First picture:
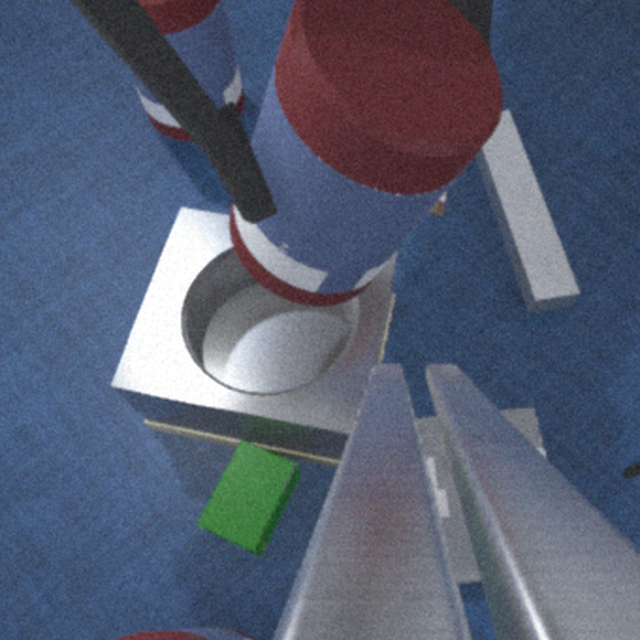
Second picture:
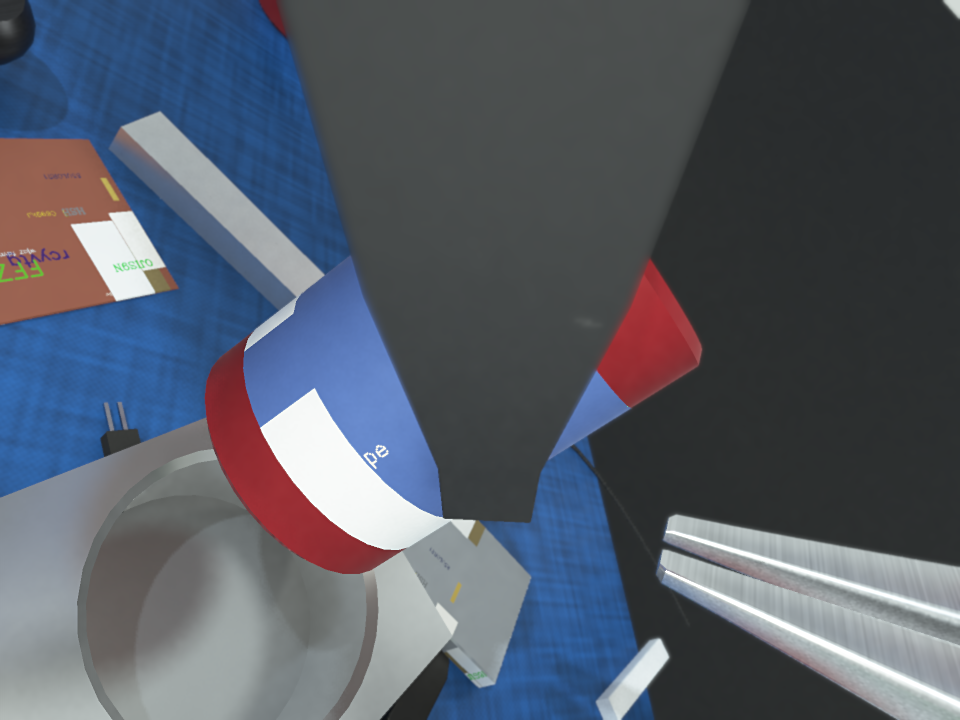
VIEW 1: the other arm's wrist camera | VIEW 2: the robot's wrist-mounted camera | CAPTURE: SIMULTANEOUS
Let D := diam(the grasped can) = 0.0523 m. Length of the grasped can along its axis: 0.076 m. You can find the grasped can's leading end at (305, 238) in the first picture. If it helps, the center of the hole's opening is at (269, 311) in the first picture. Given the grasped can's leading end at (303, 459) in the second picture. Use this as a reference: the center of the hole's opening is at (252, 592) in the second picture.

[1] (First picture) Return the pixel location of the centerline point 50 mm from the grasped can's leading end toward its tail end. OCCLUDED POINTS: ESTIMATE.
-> (362, 134)
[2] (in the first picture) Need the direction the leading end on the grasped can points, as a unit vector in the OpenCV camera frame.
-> [-0.34, 0.33, 0.88]
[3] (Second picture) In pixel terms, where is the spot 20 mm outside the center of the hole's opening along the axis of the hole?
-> (303, 567)
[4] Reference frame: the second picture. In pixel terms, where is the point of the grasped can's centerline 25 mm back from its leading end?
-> (398, 393)
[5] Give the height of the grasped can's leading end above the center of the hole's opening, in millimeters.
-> 22.3 mm
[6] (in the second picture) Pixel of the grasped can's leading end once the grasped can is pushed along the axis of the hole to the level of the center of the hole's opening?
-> (250, 495)
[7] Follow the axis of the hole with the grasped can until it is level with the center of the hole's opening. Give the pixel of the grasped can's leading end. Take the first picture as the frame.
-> (310, 275)
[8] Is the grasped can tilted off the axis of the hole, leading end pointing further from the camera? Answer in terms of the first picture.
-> yes
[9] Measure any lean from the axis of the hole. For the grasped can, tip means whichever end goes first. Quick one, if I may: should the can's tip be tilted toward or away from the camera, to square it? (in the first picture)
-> Toward
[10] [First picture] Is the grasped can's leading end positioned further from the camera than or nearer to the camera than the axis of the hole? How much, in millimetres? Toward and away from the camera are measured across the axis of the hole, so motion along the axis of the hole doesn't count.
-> further, 12.2 mm
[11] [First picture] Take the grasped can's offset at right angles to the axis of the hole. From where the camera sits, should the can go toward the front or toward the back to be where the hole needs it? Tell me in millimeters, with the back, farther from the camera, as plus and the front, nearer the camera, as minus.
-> -12.2 mm
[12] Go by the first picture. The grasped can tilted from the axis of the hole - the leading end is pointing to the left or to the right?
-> left
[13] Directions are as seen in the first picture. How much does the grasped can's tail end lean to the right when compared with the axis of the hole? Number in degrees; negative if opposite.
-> +20.5
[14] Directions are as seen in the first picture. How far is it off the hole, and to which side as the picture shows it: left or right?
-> 17.3 mm to the right
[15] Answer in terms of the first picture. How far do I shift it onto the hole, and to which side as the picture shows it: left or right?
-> 17.3 mm to the left
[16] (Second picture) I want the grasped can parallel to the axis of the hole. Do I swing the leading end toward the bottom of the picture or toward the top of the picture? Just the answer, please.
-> up
